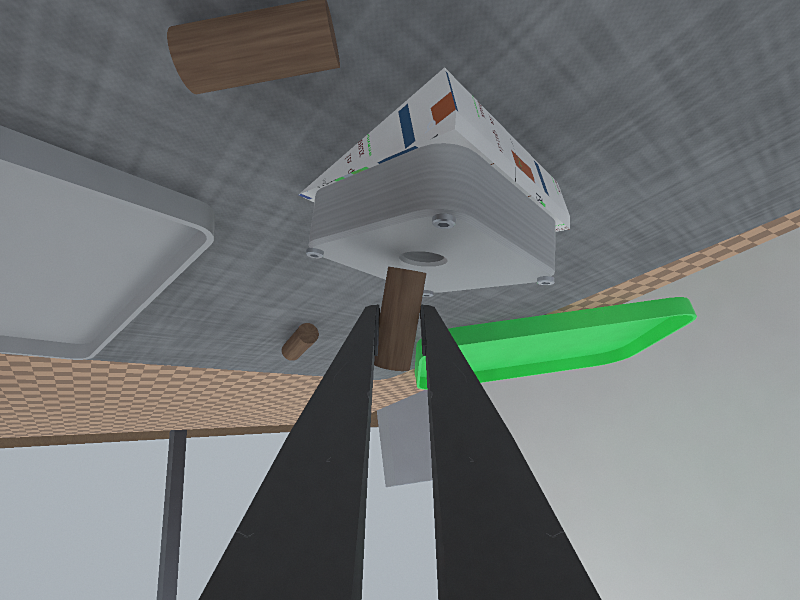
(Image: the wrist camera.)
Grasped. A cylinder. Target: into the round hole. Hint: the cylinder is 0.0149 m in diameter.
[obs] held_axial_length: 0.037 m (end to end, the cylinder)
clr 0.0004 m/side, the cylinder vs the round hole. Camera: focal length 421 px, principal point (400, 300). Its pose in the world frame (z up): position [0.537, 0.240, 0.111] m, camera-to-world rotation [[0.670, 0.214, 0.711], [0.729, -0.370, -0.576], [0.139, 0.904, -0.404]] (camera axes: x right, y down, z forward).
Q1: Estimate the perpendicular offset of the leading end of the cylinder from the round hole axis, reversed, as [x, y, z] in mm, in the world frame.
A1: [3.6, 4.2, 1.4]
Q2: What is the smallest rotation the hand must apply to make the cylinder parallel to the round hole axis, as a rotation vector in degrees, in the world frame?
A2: [-13, -7, -2]
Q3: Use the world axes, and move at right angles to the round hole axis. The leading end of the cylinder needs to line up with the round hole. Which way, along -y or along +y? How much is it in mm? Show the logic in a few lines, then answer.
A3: Move right ≈ 5.7 mm, along [0.67, 0.71, 0.23]
Move farther from the camera ≈ -0.3 mm, along [0.75, -0.63, -0.20]
y: 5.7 × 0.71 + -0.3 × -0.63 = 4.2 mm
=> +y, 4.2 mm
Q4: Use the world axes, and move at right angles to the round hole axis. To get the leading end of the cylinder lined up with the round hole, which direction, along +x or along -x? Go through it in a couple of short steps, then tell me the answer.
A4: Move right ≈ 5.7 mm, along [0.67, 0.71, 0.23]
Move farther from the camera ≈ -0.3 mm, along [0.75, -0.63, -0.20]
x: 5.7 × 0.67 + -0.3 × 0.75 = 3.6 mm
=> +x
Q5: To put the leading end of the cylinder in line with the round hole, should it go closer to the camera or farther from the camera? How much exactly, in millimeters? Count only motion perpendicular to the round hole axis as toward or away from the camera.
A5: closer, 0.3 mm
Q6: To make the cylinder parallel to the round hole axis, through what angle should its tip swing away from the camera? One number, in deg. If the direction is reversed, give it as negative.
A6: +15
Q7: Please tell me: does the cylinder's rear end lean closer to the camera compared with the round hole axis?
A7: no
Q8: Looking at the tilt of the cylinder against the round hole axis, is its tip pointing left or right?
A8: right
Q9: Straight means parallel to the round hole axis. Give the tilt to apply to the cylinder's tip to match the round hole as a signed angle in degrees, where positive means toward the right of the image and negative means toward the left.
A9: -5°
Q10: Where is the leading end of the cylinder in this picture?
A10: (407, 269)
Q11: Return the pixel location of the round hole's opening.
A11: (423, 259)
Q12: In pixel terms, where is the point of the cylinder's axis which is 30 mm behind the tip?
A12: (394, 347)
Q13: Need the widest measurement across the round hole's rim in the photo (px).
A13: 41 px
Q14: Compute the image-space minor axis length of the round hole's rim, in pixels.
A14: 13 px
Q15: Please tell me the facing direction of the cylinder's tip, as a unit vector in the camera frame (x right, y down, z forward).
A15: [0.17, -0.98, -0.05]
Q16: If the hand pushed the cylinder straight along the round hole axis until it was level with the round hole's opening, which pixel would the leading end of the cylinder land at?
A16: (408, 258)
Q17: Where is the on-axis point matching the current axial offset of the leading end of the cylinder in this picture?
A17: (422, 270)
